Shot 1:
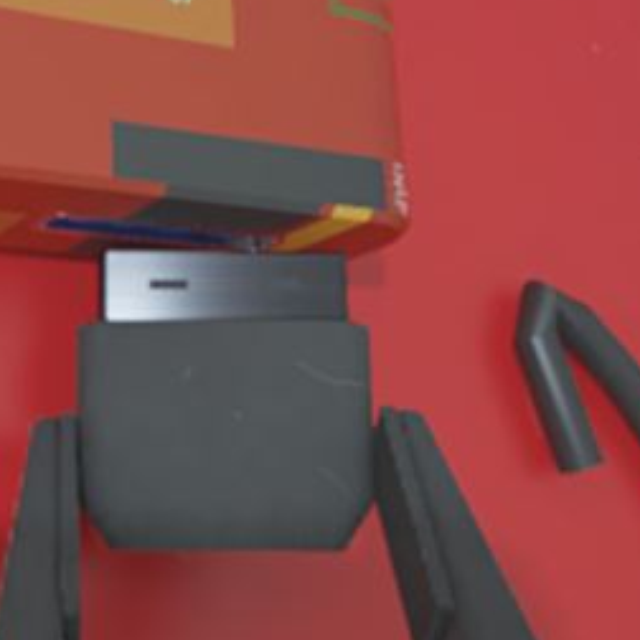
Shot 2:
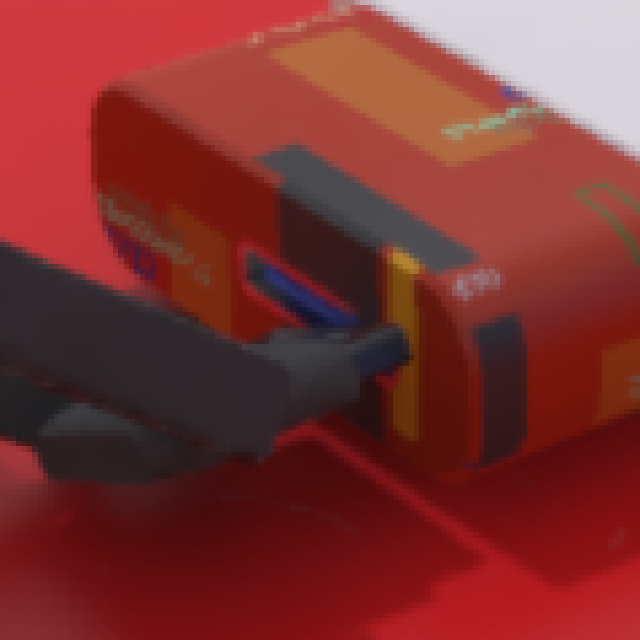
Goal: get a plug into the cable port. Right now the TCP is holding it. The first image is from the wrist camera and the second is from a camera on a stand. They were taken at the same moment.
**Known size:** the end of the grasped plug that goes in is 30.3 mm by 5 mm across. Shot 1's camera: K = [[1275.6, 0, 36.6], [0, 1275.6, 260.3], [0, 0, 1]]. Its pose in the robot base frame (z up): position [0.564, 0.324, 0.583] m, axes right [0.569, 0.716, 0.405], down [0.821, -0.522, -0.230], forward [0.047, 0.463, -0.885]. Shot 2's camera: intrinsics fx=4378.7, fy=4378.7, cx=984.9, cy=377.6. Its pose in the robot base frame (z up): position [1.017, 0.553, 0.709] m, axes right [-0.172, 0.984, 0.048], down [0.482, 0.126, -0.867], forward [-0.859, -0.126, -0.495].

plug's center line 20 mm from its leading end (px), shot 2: (203, 407)
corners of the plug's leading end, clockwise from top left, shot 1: (97, 251), (348, 251), (340, 258), (96, 258)

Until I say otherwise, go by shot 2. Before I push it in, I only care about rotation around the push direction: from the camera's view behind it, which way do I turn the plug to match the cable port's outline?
Clockwise

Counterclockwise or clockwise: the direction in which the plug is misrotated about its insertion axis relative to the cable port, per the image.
counterclockwise
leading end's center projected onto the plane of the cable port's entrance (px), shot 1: (219, 240)

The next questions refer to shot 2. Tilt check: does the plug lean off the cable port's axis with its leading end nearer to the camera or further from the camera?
nearer

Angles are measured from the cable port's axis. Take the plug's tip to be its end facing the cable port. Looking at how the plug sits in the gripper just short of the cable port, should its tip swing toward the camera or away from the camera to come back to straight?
Its tip should swing 2° away from the camera.
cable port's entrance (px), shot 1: (162, 233)
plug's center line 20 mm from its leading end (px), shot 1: (223, 418)

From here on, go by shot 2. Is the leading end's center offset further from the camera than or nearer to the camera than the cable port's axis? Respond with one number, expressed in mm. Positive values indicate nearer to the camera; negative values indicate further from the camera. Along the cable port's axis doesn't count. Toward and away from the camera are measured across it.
6.7

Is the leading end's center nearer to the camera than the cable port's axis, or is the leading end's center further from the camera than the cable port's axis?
nearer

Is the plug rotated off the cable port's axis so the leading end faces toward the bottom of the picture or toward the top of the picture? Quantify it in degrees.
up, 3 degrees
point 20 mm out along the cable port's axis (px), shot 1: (169, 398)
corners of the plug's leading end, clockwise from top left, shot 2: (275, 327), (403, 322), (417, 362), (288, 366)

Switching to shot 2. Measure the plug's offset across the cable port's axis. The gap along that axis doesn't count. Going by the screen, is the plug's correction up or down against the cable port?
The correction is up on the screen.

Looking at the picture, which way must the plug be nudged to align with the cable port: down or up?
Up
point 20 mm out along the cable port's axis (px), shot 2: (175, 363)
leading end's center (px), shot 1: (220, 255)
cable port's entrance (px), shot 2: (317, 312)
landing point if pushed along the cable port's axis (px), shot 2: (357, 340)
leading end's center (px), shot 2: (344, 344)
